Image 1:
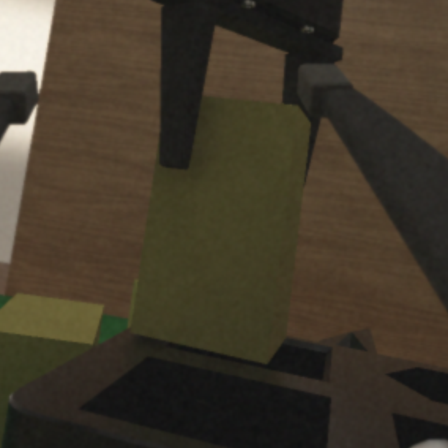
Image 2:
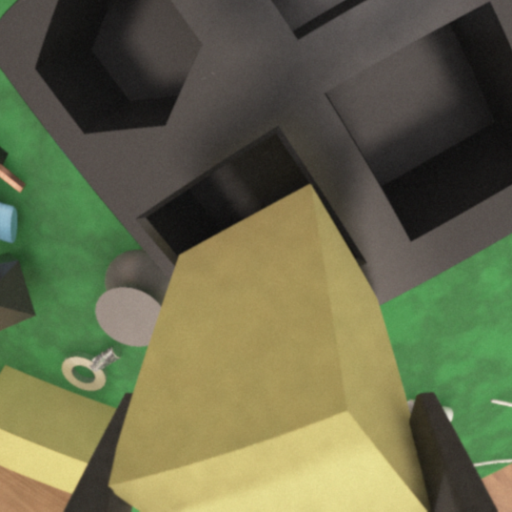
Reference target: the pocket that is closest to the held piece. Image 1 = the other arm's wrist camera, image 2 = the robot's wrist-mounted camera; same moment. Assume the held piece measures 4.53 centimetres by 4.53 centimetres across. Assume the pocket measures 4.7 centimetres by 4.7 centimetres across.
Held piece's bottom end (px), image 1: (213, 335)
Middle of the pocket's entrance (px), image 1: (255, 346)
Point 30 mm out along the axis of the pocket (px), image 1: (265, 257)
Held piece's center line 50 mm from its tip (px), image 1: (231, 191)
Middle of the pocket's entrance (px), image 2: (252, 241)
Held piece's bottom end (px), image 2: (281, 277)
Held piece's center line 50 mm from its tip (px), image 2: (282, 399)
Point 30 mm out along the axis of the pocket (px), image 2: (247, 300)
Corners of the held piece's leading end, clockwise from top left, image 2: (179, 255), (310, 183), (376, 298), (257, 352)
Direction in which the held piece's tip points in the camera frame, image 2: [0.00, -0.47, 0.88]
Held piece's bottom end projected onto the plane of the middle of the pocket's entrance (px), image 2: (281, 275)
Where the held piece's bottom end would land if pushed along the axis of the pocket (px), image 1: (212, 338)

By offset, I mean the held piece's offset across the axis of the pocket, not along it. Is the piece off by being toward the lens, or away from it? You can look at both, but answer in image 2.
Away from the lens, 11.9 mm.

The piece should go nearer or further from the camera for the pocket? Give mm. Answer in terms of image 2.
Nearer, 11.9 mm.

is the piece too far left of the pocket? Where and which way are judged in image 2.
no

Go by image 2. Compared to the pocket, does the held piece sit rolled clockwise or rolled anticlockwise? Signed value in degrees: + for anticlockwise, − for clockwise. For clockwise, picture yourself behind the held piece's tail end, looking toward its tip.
-2

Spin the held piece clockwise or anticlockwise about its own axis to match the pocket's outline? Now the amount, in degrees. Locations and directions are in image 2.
Anticlockwise, 2°

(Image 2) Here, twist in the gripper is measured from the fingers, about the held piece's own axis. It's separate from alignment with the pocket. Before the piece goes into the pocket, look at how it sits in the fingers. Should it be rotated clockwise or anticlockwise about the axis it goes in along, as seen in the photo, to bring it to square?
It should be rotated clockwise.

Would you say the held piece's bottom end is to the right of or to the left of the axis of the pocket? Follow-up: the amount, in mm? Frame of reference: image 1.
Left, 14.8 mm

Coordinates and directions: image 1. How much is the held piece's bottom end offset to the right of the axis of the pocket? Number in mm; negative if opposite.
-14.8
